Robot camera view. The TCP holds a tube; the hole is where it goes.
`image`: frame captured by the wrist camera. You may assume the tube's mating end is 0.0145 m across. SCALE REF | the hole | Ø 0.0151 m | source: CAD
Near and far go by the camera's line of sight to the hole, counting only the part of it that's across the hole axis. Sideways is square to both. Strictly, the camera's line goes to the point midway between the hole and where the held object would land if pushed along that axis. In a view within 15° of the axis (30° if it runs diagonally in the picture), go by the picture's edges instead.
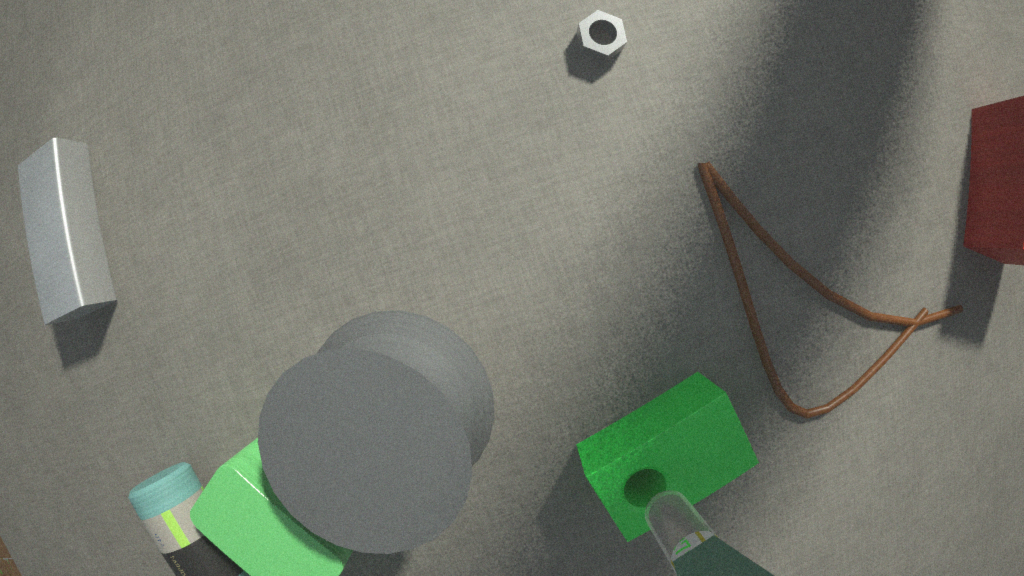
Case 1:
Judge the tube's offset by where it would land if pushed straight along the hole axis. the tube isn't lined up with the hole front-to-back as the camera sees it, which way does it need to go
forward, toward the camera
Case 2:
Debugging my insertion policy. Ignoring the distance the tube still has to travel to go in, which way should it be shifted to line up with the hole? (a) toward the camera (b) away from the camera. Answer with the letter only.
a
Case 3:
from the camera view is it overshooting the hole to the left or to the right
to the right
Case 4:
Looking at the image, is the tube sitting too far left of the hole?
No
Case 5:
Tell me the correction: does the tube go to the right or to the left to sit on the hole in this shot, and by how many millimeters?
To the left, 3 millimeters
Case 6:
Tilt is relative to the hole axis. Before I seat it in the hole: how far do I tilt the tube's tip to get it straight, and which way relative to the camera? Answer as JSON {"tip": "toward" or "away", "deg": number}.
{"tip": "toward", "deg": 4}
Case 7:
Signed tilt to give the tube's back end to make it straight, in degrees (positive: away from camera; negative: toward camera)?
+4°
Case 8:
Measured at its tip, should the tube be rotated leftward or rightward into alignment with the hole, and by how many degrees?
Rightward, 3°
